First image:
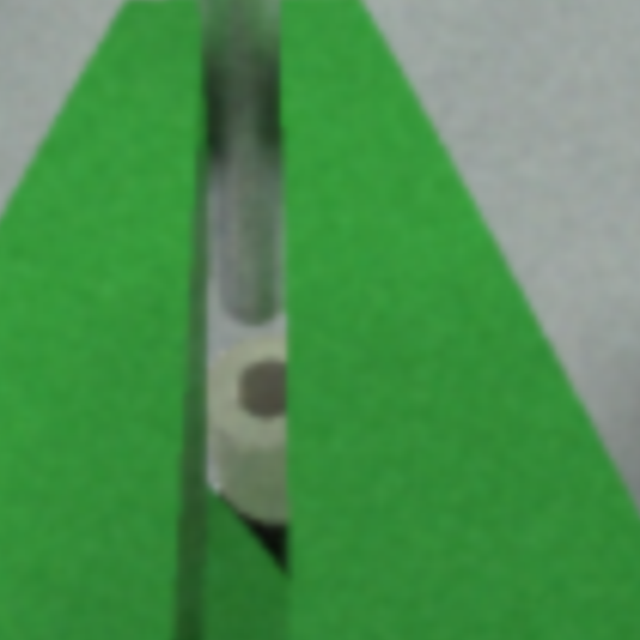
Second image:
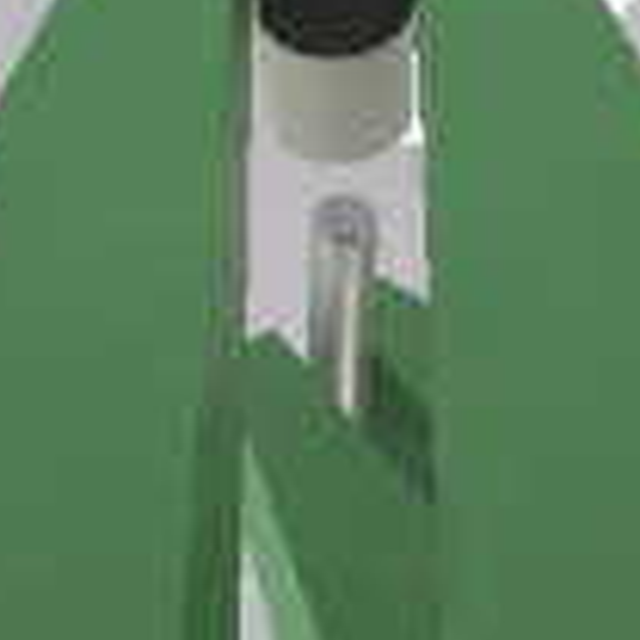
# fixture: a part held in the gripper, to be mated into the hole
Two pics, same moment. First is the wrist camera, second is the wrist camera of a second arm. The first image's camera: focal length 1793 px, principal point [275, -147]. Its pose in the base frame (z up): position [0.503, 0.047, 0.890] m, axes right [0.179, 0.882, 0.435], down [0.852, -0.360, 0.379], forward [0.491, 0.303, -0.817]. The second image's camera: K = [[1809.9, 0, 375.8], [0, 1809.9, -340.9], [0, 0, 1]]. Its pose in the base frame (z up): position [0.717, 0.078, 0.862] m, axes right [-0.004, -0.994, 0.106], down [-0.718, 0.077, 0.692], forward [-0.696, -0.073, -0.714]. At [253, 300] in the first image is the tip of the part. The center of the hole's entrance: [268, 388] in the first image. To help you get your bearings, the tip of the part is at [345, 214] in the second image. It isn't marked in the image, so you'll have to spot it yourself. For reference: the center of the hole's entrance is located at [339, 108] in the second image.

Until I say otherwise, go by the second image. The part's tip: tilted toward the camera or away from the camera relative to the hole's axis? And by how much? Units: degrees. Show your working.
Tip at [345, 214]
20 mm back along its center line: [336, 389]
If it were straight, that would be at [353, 381]
The difference has a component of 7.6 px toward the camera
At about 11.19 px/mm, that's 7.6 / 11.19 = 0.7 mm
Its tail end leans asin(0.7 / 20) = 2° that way, so its tip points away from the camera
Answer: away, 2°
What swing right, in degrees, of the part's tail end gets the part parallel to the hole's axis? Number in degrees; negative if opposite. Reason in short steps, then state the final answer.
Tip at [345, 214]
20 mm back along its center line: [336, 389]
If it were straight, that would be at [353, 381]
The difference has a component of 16.9 px left
At about 12.64 px/mm, that's 16.9 / 12.64 = 1.3 mm
Its tail end leans asin(1.3 / 20) = 4° that way, so its tip points right
Answer: 4
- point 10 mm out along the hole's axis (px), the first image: [255, 310]
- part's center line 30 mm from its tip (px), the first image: [239, 8]
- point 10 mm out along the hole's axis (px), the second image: [344, 203]
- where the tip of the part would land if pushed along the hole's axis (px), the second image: [339, 108]
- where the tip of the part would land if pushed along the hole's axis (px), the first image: [268, 388]
